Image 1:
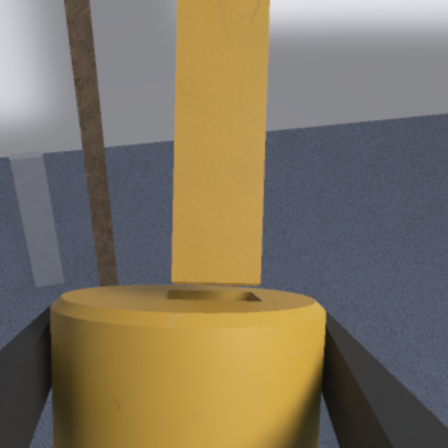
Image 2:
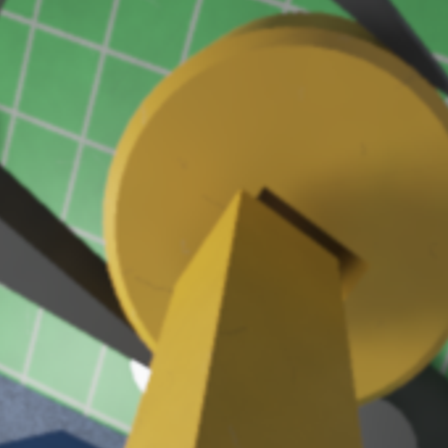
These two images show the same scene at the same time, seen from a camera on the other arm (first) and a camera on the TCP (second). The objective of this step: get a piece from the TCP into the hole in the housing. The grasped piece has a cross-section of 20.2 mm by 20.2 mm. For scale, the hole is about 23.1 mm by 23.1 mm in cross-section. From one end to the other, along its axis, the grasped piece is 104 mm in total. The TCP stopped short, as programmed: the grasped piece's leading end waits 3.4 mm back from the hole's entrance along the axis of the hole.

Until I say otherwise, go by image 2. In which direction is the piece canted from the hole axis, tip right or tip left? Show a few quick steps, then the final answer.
Tip at [256, 270]
50 mm back along its center line: [244, 391]
If it were straight, that would be at [227, 379]
The difference has a component of 19.2 px right
At about 7.71 px/mm, that's 19.2 / 7.71 = 2.5 mm
Its tail end leans asin(2.5 / 50) = 3° that way, so its tip points left
Answer: left
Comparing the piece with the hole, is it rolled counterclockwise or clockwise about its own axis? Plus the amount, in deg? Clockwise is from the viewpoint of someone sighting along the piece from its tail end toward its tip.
clockwise, 1 deg
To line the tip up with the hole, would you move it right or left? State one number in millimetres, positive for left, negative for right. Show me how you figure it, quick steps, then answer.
Tip at [256, 270], hole at [280, 279]
Gap along the axis ≈ 3.4 mm
Pushed straight in, it lands at [257, 265]
Its miss has a component of 25.2 px left
Scale that way ≈ 5.61 px/mm
Offset = 25.2 / 5.61 = 4.5 mm
Answer: -4.5
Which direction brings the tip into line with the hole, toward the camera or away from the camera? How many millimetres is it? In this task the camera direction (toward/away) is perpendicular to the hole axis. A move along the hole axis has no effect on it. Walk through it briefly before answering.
Image 2: tip at [256, 270], hole at [280, 279]
Image 1: tip at [214, 283], hole at [211, 295]
Let g be the gap along the axis, d the offset away from image 2's camera, and s the offset to the right in image 2
s ≈ -4.5 mm
In image 2 it looks -0.7 mm out along the axis: 0.29 g + 0.96 d + 0.04 s = -0.7
In image 1 it looks 2.9 mm out along the axis: 0.99 g + 0.05 d + 0.1 s = 2.9
Solving: g = 3.5 mm, d = -1.6 mm
Answer: away, 1.6 mm
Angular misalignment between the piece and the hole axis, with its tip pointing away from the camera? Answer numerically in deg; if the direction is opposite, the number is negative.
-1
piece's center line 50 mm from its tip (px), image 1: [219, 75]
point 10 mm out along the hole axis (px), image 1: [212, 256]
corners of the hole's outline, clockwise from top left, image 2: [264, 185], [371, 265], [295, 364], [192, 293]
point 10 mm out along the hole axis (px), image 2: [277, 296]
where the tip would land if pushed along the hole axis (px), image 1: [213, 297]
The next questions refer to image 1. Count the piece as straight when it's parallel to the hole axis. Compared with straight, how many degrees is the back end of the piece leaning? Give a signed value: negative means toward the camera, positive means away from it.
+3°
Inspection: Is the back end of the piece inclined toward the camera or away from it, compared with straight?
The back end is inclined 3° away from the camera.
